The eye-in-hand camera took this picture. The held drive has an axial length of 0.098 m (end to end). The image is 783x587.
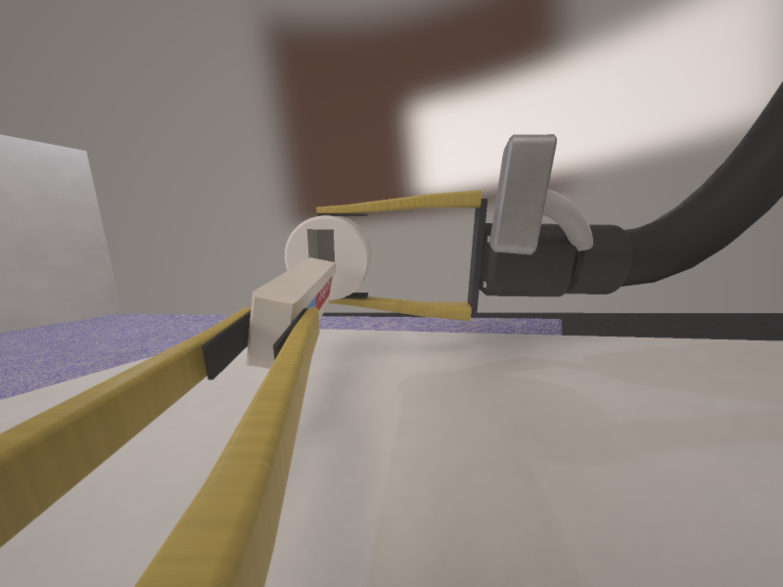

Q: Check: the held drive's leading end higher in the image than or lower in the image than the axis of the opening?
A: Lower
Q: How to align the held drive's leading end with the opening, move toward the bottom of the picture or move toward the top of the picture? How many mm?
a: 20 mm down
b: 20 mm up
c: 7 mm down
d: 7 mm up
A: b
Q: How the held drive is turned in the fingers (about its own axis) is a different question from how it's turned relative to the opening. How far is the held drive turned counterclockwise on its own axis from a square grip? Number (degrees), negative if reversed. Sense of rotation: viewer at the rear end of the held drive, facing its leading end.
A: -11
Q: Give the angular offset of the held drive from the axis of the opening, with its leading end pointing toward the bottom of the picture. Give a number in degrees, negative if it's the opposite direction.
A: 0
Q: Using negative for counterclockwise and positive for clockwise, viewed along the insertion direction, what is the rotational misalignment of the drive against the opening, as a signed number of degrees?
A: +11°
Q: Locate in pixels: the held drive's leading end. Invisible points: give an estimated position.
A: (319, 281)
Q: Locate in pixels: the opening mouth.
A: (321, 252)
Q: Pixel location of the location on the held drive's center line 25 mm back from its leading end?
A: (312, 289)
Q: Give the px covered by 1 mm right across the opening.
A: 1.3
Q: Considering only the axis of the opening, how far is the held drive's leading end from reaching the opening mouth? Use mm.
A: Unclear when looking along the axis: probably 0 to 22 mm. A side view would help.
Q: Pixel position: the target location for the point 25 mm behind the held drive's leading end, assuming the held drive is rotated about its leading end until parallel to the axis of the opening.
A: (312, 289)
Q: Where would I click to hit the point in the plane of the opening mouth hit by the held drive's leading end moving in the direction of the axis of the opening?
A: (323, 278)
